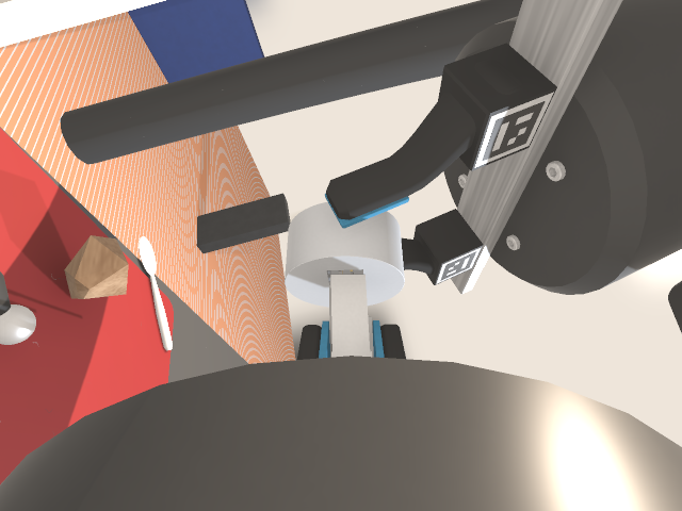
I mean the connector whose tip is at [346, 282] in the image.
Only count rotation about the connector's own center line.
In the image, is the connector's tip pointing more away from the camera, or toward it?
away
